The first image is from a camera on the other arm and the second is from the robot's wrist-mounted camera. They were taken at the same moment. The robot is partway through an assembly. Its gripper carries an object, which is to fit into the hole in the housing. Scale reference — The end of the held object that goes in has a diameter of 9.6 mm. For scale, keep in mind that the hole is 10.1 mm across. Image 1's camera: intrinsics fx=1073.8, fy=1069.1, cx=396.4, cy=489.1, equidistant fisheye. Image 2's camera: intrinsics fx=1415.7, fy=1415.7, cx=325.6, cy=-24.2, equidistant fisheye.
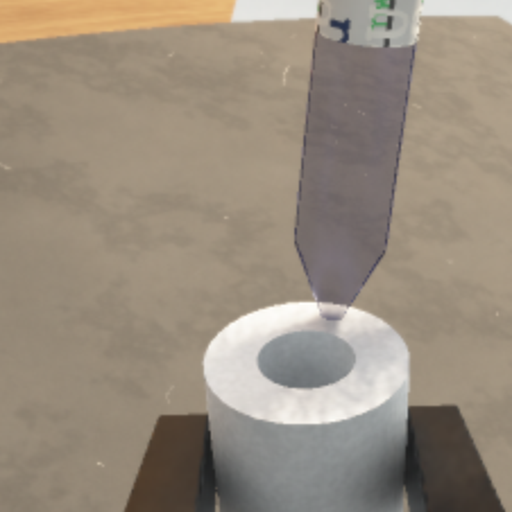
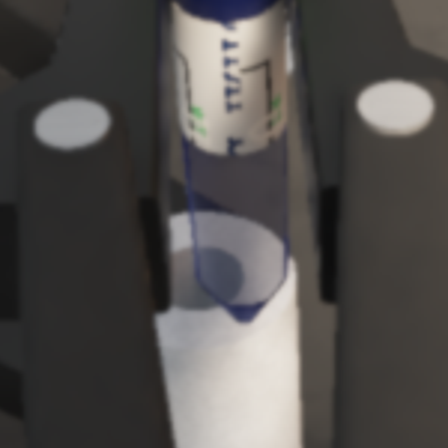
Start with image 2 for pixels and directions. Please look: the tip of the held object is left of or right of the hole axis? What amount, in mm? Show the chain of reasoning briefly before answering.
Tip at (245, 315), hole at (199, 277)
Gap along the axis ≈ 0.3 mm
Pushed straight in, it lands at (245, 317)
Its miss has a component of 42.7 px right
Scale that way ≈ 9.27 px/mm
Offset = 42.7 / 9.27 = 4.6 mm
So: right, 4.6 mm
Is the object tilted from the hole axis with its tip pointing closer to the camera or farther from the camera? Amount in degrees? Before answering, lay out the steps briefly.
Tip at (245, 315)
30 mm back along its center line: (233, 123)
If it were straight, that would be at (230, 94)
The difference has a component of 27.3 px closer to the camera
At about 6.85 px/mm, that's 27.3 / 6.85 = 4.0 mm
Its tail end leans asin(4.0 / 30) = 8° that way, so its tip points farther from the camera
So: farther, 8°
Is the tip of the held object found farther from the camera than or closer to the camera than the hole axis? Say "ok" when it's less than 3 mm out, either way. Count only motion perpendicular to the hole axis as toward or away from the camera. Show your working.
Image 2: tip at (245, 315), hole at (199, 277)
Image 1: tip at (332, 315), hole at (306, 358)
Let g be the gap along the axis, d the offset away from image 2's camera, and s the offset to the right in image 2
s ≈ 4.6 mm
In image 2 it looks -4.5 mm out along the axis: 0.7 g + 0.71 d - 0.01 s = -4.5
In image 1 it looks 4.6 mm out along the axis: 0.81 g - 0.32 d + 0.5 s = 4.6
Solving: g = 0.3 mm, d = -6.5 mm
So: closer
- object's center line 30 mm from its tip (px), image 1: (364, 45)
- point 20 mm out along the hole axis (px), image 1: (301, 184)
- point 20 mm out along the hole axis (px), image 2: (186, 138)
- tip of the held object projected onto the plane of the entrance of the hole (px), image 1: (332, 317)
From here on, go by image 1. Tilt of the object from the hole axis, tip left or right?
left
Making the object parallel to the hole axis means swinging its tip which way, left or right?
right
